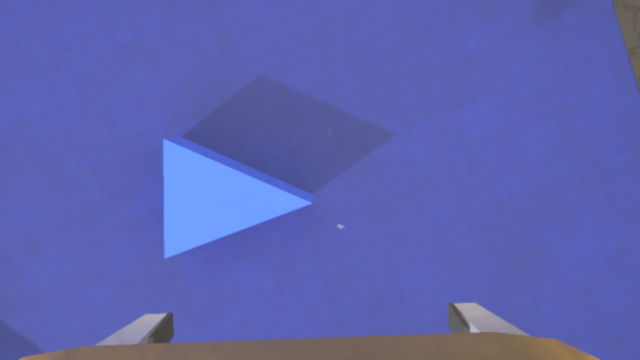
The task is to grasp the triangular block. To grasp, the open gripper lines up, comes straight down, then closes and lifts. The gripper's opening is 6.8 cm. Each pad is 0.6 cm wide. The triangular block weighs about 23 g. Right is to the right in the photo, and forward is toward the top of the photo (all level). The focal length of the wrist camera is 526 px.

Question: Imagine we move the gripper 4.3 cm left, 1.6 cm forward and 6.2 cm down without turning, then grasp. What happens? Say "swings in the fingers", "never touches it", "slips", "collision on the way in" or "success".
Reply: collision on the way in

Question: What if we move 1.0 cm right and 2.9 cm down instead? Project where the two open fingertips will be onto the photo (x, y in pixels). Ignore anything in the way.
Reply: [233, 287] and [458, 279]

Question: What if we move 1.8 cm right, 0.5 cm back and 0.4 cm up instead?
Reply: [244, 349] and [525, 339]

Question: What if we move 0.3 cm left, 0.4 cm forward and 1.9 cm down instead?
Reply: [180, 283] and [421, 275]

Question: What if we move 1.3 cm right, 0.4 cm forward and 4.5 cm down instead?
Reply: [251, 261] and [456, 254]

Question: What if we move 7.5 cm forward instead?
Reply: [163, 13] and [456, 2]
